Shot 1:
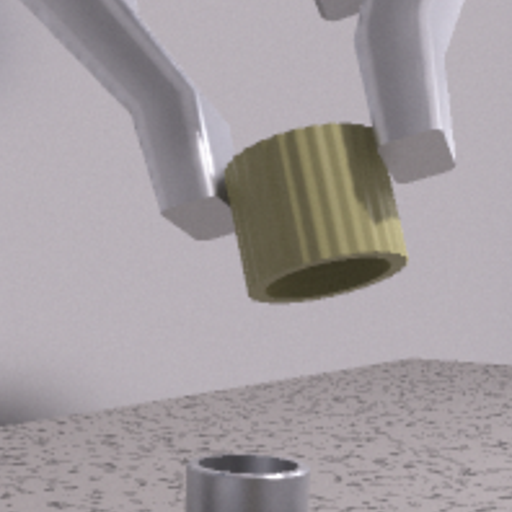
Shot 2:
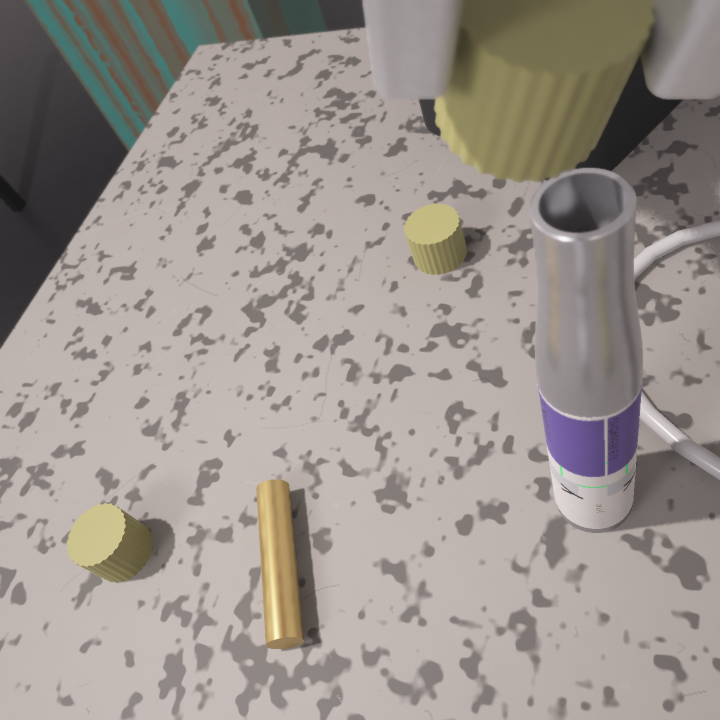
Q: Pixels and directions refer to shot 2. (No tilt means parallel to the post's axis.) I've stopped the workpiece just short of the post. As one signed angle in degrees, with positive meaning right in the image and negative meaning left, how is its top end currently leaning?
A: 17°
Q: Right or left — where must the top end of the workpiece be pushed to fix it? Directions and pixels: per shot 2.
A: It must be pushed to the left.
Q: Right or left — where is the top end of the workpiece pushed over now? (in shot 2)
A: It is pushed over to the right.
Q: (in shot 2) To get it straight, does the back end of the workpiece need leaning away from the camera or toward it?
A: Away from the camera
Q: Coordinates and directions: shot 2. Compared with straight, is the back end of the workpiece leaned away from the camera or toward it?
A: Toward the camera
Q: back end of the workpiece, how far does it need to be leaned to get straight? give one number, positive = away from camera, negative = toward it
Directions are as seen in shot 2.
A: +12°
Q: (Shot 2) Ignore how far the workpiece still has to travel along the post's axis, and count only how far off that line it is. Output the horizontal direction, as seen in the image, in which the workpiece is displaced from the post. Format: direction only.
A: left
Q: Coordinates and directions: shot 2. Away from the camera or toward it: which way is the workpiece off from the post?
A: toward
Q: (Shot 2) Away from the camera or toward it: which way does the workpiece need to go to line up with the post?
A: away
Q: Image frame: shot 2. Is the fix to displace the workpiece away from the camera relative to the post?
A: Yes
